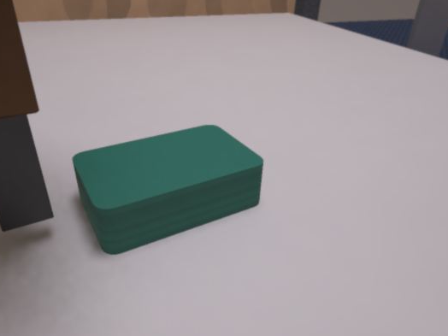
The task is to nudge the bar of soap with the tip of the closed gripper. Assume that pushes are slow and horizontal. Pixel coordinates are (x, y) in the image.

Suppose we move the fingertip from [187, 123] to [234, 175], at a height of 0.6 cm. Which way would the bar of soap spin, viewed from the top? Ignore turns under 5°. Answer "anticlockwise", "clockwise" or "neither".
clockwise
